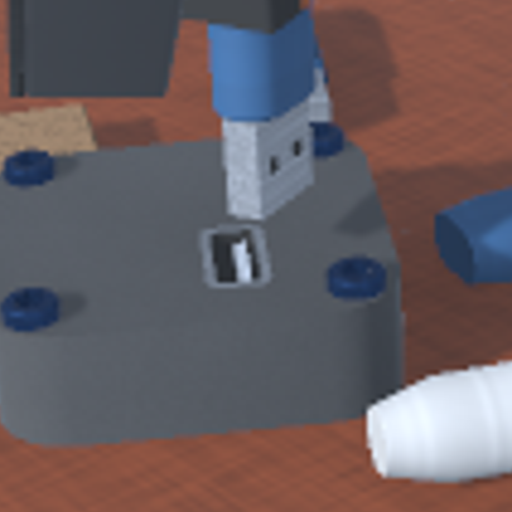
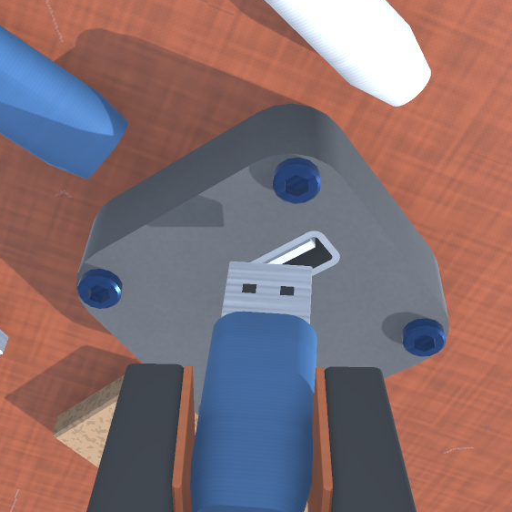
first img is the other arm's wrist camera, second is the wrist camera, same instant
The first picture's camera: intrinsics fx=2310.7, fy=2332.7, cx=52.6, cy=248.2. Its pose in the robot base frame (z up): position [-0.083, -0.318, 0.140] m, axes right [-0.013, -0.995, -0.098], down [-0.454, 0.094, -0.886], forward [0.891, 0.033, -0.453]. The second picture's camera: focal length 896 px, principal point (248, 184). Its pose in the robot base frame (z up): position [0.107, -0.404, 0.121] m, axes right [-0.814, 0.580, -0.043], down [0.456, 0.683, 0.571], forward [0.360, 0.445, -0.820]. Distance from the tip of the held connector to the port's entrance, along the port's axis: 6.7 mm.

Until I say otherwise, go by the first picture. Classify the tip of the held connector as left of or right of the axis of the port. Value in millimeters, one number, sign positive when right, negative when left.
4.7

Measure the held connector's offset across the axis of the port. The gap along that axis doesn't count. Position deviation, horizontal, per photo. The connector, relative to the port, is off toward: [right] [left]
Right

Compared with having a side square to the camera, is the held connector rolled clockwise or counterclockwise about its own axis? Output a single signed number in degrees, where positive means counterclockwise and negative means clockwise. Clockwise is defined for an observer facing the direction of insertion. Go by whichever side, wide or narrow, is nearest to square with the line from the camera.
-32

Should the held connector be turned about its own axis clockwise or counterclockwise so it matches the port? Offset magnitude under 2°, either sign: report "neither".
Counterclockwise

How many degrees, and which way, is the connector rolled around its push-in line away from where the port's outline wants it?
36° clockwise.

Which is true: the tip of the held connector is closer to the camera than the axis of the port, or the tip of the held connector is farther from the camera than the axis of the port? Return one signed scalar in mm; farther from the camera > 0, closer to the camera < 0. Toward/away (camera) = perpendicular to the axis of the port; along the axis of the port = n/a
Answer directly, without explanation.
0.5

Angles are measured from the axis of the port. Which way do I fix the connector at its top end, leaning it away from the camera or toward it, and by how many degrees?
Toward the camera, 3°

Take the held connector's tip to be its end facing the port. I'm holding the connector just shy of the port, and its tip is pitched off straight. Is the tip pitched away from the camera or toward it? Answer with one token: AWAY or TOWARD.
TOWARD

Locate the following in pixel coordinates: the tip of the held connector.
(271, 199)

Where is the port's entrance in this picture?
(235, 256)

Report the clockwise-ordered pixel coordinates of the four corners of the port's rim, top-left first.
(208, 233), (252, 229), (262, 279), (216, 284)

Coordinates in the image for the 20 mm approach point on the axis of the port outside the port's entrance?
(223, 98)

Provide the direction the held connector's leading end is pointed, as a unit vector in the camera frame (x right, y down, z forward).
[0.10, 0.91, 0.41]

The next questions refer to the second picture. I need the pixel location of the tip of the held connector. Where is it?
(270, 274)

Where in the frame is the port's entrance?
(289, 264)

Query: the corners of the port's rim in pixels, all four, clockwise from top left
(246, 271), (315, 235), (334, 258), (265, 292)

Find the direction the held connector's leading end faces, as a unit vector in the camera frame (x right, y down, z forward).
[0.09, -0.59, 0.80]

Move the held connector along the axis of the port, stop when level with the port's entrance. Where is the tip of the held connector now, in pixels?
(271, 245)

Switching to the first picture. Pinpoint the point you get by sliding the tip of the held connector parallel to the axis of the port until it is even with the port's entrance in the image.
(274, 251)
